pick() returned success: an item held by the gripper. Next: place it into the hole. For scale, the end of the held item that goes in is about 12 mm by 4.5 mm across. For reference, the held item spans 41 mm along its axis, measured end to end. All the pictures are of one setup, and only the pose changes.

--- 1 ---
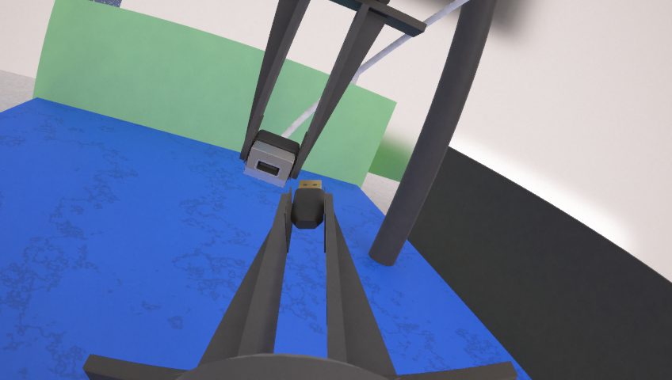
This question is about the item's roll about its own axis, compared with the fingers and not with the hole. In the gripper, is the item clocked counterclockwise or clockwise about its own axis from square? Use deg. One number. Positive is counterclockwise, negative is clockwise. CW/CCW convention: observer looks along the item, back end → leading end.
0

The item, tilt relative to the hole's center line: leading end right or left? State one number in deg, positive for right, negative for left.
0

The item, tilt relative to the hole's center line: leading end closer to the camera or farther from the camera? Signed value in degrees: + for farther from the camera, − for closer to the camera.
-3

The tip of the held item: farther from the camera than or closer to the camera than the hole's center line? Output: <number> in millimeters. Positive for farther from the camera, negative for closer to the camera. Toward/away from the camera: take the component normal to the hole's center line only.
2

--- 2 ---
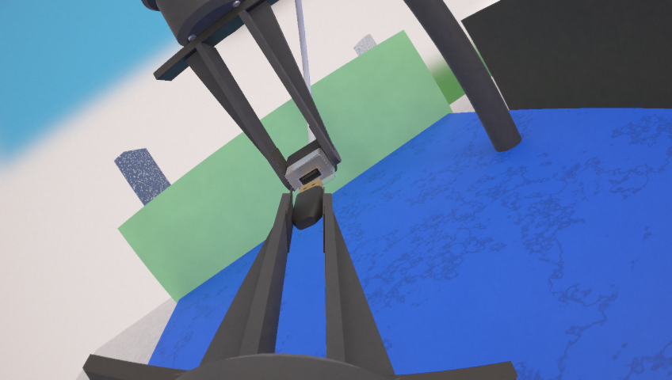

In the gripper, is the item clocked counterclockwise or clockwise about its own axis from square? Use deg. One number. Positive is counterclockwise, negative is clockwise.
27

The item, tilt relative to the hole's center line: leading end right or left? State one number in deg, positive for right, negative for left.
2

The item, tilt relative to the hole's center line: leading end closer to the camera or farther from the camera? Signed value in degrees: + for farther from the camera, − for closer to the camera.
-2

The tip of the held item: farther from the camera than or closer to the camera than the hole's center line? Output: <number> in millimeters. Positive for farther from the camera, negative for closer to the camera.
2

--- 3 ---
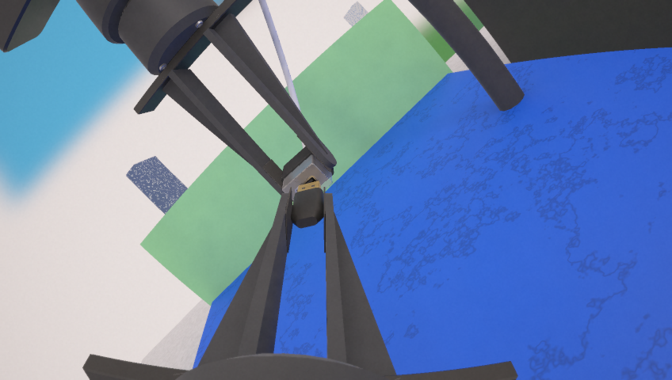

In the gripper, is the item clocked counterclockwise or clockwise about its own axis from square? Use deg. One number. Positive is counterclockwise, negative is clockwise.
15

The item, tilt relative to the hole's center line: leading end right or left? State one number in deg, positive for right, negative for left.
2

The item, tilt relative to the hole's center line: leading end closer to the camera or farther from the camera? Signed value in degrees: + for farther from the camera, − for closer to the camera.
4

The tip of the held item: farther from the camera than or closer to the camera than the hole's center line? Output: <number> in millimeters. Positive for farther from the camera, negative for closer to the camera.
-1

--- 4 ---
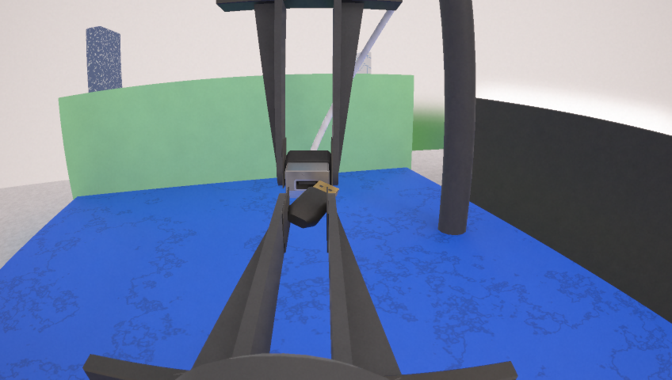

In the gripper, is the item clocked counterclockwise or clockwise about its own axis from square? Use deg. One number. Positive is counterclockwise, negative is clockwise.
-16

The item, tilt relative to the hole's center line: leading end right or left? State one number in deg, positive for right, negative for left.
21

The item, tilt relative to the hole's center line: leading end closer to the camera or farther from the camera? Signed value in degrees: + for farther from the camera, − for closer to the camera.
1

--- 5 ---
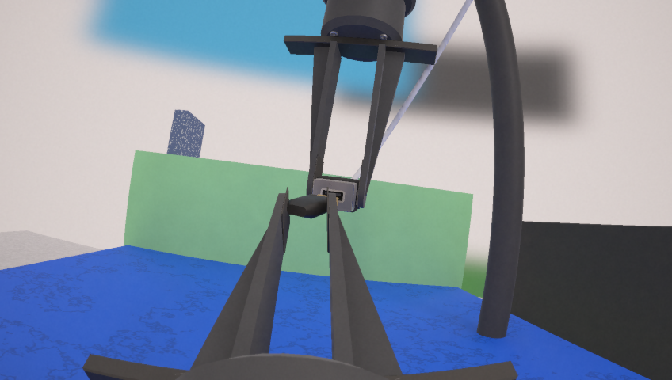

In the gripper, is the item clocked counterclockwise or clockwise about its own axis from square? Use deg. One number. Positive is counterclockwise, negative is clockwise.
-8

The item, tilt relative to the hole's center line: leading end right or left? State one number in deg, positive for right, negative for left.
9

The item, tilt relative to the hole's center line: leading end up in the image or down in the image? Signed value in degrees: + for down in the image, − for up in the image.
-3

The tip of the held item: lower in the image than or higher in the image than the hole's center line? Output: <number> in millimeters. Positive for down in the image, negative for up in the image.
2

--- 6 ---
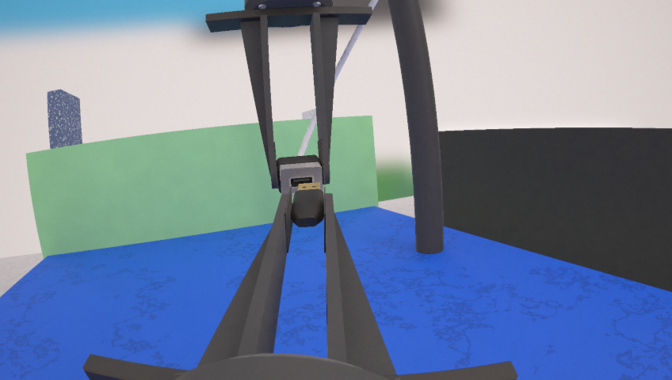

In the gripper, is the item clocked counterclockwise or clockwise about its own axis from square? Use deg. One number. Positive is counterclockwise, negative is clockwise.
4

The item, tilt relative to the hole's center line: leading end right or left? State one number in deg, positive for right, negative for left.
8

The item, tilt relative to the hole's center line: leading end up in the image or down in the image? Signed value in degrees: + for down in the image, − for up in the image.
-8

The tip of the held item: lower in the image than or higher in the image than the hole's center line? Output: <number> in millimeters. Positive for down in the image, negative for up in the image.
0

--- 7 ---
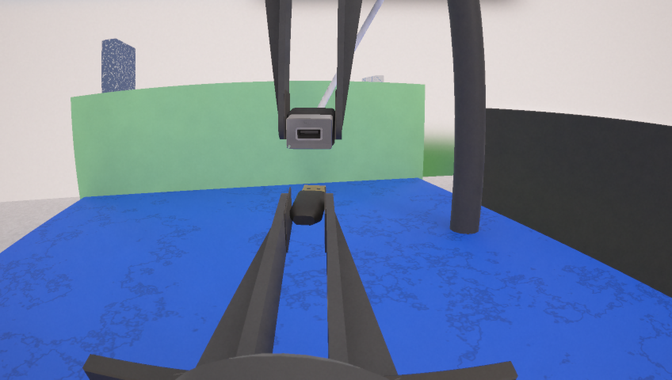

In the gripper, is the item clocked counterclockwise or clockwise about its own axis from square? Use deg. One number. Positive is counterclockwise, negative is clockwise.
0

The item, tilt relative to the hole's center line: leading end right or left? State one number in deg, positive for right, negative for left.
4

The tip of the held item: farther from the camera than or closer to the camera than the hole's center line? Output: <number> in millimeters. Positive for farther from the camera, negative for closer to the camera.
29
